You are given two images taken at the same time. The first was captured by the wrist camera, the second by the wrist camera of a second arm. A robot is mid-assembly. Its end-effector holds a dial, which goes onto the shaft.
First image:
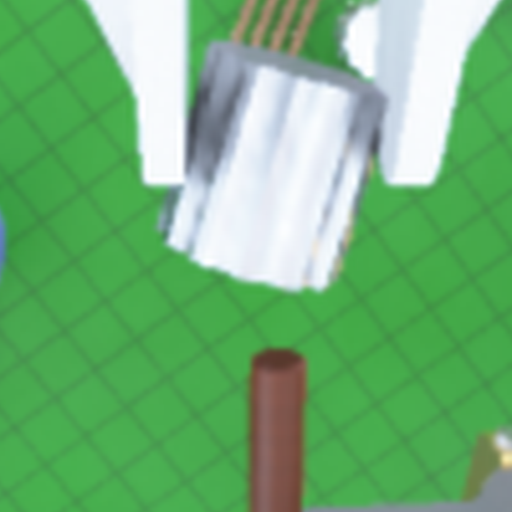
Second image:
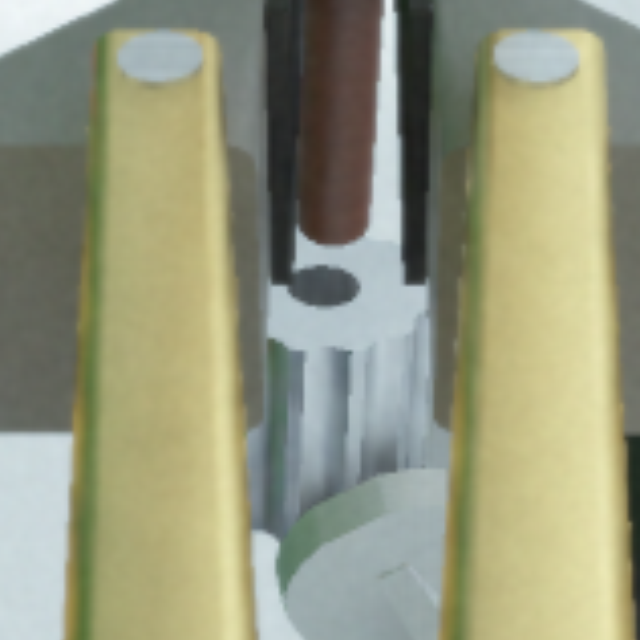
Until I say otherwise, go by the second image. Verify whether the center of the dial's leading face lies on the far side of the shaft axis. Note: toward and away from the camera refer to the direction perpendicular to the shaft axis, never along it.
Yes

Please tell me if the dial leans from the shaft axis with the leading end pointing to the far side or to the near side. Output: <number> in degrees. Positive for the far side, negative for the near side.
+16

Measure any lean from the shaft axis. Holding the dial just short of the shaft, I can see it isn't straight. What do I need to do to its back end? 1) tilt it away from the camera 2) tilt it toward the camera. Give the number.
1

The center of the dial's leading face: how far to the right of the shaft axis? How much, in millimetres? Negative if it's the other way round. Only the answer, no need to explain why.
-0.6
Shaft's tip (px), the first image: [278, 357]
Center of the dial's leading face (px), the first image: [246, 252]
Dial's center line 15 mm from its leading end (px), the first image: [286, 120]
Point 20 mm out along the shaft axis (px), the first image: [281, 185]
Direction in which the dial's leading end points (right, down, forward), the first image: [-0.27, 0.94, 0.22]
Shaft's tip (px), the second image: [332, 221]
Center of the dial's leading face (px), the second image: [323, 286]
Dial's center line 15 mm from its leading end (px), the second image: [317, 425]
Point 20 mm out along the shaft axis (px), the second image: [325, 372]
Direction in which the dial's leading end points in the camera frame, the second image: [0.04, -0.91, -0.41]
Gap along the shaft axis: 12.5 mm
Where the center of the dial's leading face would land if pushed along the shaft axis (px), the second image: [327, 188]
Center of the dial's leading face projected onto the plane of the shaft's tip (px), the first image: [245, 359]
